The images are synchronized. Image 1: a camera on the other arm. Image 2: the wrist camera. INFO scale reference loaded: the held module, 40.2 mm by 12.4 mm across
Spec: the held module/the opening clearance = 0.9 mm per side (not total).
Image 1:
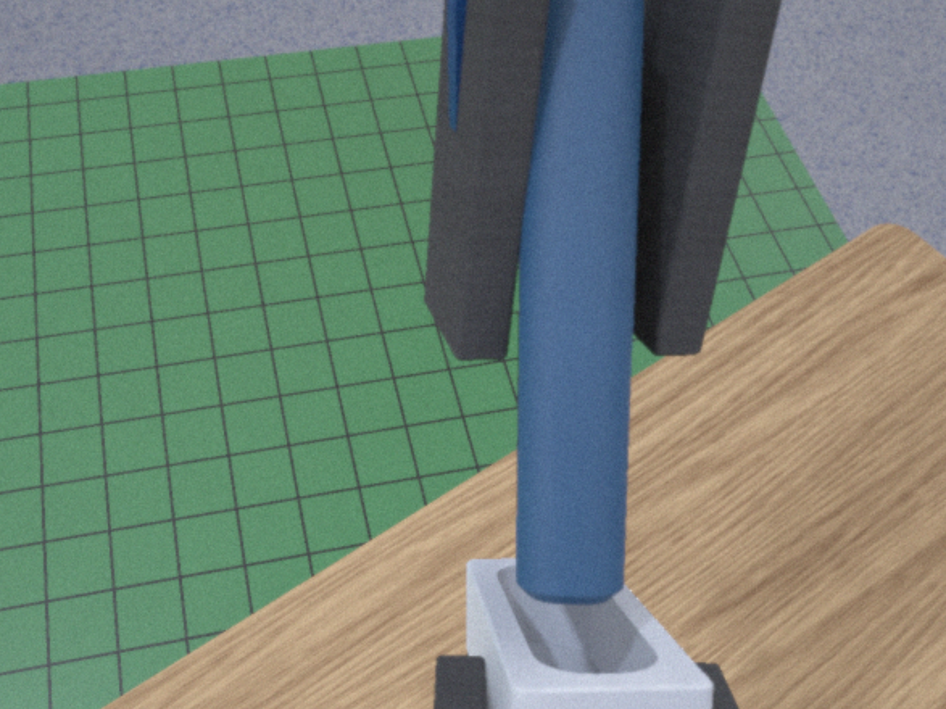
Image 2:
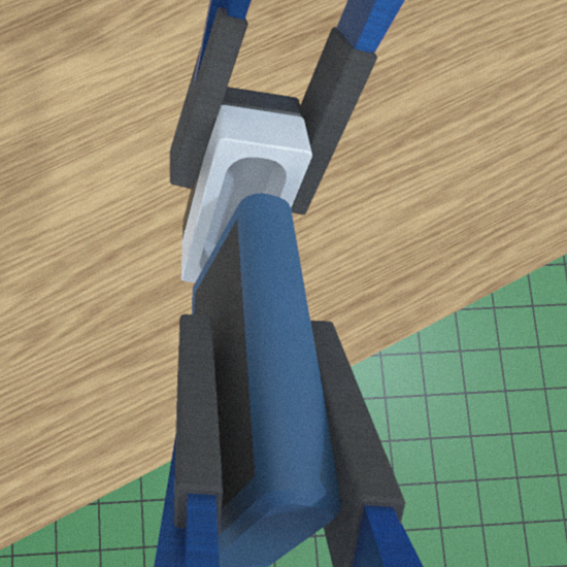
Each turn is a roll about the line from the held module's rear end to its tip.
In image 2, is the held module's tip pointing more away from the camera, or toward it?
Away
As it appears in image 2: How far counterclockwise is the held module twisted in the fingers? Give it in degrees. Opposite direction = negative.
-17.2
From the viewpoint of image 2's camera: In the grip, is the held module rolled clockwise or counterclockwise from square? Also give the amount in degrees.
17.2° clockwise
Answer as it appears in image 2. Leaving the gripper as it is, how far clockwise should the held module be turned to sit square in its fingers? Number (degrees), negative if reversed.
-17.2
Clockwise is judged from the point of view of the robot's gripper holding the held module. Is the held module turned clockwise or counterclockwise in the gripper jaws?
Clockwise
